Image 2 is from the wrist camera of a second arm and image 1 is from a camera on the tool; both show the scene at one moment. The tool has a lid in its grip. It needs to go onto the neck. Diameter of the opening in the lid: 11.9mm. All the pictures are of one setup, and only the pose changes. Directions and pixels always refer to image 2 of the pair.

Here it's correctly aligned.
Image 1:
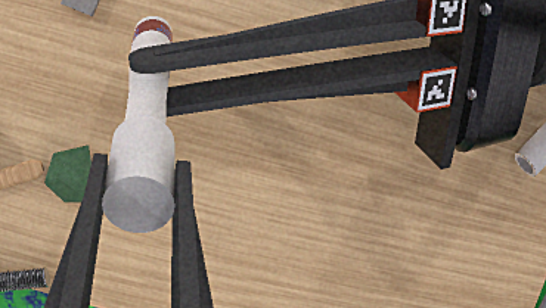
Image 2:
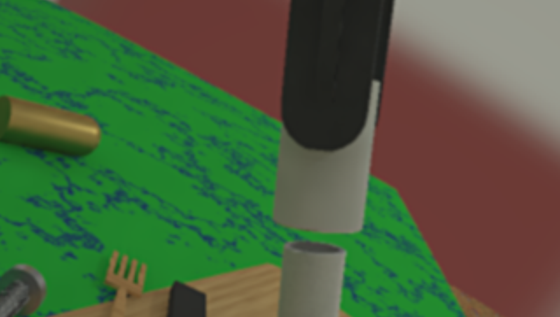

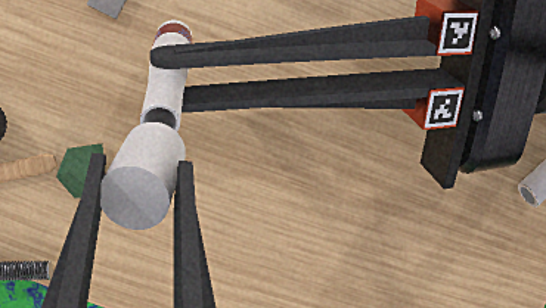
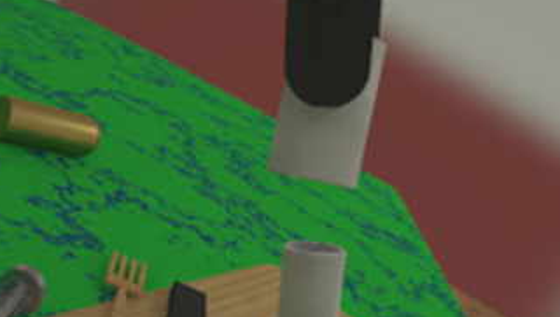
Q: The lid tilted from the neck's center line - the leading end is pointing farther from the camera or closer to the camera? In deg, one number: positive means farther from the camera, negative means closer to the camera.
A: -5.6
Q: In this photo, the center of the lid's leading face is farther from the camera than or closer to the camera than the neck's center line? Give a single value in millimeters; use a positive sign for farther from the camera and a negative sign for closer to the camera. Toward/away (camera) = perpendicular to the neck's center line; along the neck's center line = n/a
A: 0.4
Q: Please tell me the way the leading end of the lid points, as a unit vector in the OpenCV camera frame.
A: [-0.21, 0.96, 0.19]

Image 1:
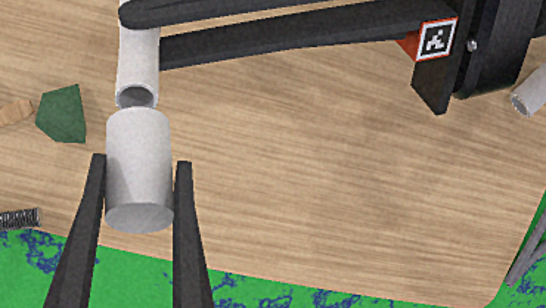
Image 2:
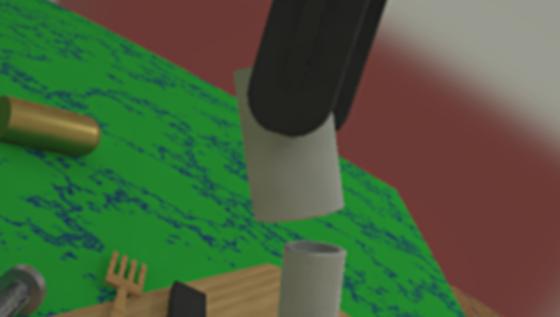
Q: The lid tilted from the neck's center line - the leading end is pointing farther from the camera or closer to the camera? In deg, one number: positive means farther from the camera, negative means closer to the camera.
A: 0.6
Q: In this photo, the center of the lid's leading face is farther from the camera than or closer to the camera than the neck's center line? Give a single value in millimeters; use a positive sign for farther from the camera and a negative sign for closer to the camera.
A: -0.2
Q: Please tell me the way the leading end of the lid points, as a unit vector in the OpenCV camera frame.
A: [0.12, 0.94, 0.31]

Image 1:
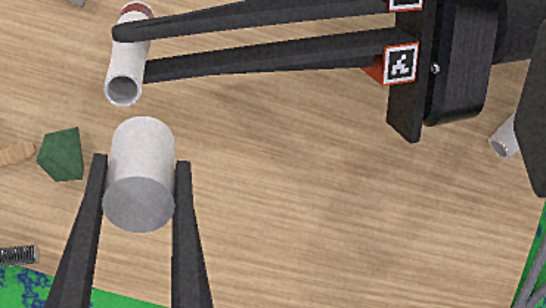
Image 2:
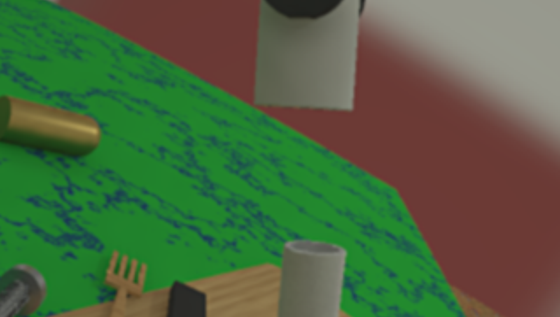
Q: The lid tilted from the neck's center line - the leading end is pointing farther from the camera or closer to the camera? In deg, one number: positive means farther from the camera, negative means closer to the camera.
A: -0.3
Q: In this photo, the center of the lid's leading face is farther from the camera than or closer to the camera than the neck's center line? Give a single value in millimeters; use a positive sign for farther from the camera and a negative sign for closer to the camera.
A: -7.0
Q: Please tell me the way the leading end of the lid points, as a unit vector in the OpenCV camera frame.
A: [-0.07, 0.95, 0.29]
